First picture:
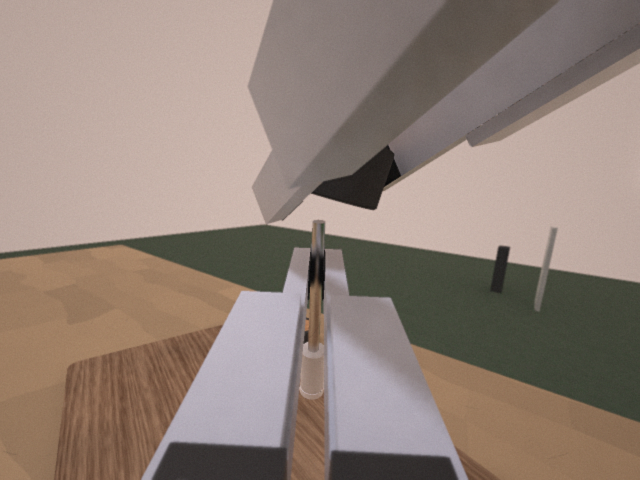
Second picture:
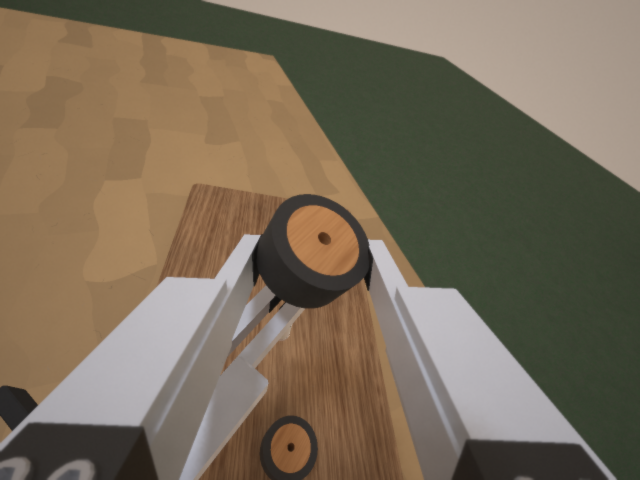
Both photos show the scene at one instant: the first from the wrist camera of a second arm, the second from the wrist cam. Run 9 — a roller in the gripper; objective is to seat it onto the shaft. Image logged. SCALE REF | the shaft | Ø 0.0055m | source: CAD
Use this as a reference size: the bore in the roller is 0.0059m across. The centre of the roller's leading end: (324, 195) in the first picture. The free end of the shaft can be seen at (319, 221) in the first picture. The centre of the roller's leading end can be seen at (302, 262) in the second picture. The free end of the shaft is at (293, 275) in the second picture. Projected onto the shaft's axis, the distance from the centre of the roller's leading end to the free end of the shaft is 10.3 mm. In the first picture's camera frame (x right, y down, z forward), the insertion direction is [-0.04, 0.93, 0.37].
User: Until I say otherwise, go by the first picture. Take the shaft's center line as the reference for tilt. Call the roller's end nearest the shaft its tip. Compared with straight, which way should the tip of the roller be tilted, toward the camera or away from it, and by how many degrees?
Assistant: Away from the camera, 9°
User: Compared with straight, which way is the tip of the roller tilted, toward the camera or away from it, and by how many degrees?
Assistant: Toward the camera, 9°
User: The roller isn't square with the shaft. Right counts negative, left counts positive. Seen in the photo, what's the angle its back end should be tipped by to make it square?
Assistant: 14°
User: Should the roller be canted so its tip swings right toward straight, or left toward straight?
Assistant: Right
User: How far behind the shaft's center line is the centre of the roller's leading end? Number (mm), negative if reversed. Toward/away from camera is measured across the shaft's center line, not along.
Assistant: 3
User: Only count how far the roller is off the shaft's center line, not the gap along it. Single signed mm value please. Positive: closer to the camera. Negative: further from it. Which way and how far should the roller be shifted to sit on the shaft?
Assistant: 3
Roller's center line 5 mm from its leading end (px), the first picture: (327, 183)
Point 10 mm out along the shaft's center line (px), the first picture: (320, 197)
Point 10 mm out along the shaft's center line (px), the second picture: (295, 265)
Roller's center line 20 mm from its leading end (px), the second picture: (322, 240)
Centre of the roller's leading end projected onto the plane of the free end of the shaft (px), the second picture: (300, 273)
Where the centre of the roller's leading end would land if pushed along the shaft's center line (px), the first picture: (323, 219)
